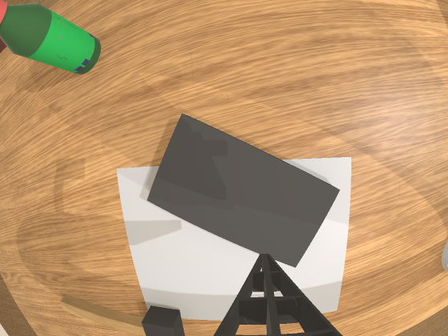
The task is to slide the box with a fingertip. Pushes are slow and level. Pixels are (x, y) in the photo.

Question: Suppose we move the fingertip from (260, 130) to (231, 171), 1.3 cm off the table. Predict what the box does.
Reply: It slides, and turns counterclockwise by about 15° (seen from above).
